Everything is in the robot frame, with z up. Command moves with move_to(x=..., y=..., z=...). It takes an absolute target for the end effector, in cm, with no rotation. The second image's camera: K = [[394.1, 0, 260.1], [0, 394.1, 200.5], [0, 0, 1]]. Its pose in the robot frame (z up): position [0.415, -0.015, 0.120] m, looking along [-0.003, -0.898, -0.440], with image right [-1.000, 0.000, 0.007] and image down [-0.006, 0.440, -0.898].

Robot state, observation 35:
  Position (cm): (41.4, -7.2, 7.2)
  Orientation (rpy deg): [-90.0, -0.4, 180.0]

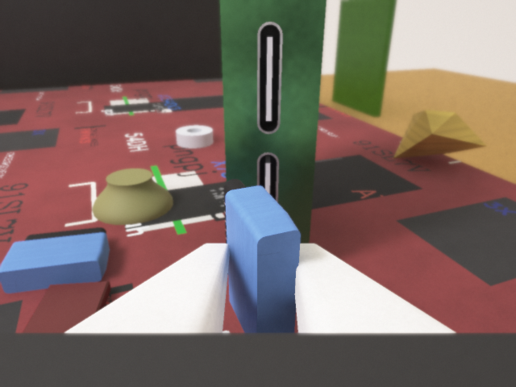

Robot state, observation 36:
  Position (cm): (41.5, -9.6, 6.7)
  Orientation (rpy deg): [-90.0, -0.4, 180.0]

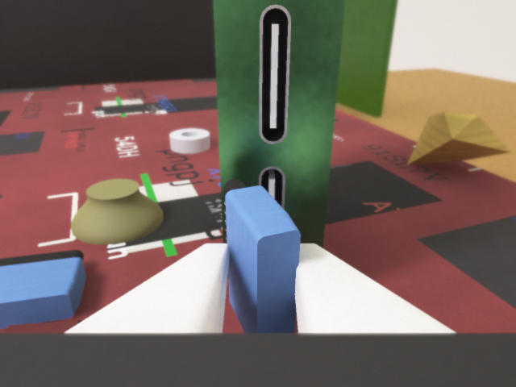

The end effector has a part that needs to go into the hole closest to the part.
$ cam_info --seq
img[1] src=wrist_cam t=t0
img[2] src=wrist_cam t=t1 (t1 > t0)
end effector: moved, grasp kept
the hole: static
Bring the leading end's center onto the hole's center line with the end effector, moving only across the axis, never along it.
move_to(x=40.5, y=-9.6, z=6.6)
